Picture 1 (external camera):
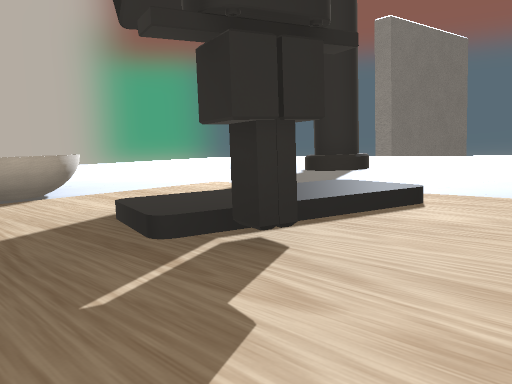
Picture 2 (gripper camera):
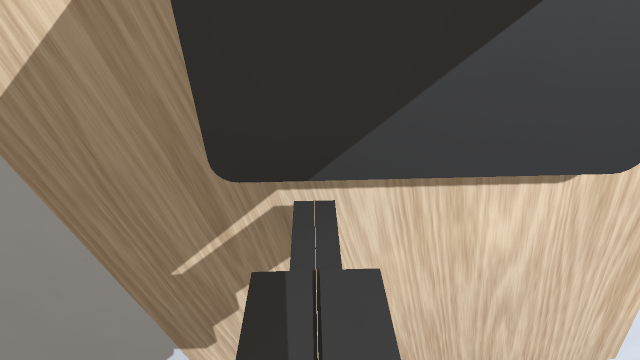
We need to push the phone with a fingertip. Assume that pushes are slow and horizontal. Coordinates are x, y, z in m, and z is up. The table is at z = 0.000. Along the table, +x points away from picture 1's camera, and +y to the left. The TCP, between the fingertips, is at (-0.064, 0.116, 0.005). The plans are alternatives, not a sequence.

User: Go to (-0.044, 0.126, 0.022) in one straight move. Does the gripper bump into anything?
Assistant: No

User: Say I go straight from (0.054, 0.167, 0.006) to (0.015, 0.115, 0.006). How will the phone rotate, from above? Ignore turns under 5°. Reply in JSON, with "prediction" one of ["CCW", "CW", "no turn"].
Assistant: {"prediction": "no turn"}

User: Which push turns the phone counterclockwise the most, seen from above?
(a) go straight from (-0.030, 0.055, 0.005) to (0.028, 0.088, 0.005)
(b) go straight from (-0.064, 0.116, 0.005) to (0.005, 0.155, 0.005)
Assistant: (a)

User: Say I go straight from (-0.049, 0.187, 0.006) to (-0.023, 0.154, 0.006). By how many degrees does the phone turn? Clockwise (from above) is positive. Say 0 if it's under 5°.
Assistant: 0

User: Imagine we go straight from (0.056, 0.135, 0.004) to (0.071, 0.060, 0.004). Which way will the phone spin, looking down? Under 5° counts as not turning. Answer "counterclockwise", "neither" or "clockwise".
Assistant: clockwise

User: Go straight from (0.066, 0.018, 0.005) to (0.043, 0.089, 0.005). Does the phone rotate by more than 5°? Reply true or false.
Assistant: true

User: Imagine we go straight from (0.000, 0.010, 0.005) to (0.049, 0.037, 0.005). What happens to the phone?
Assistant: It slides, and turns counterclockwise by about 20° (seen from above).

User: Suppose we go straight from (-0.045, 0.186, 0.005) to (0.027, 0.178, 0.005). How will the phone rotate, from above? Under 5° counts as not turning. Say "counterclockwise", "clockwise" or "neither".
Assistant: clockwise

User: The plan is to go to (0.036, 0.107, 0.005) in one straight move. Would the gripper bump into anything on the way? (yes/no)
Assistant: yes

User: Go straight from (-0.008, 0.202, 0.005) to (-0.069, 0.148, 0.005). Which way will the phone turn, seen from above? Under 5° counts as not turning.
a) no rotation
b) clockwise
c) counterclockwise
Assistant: c
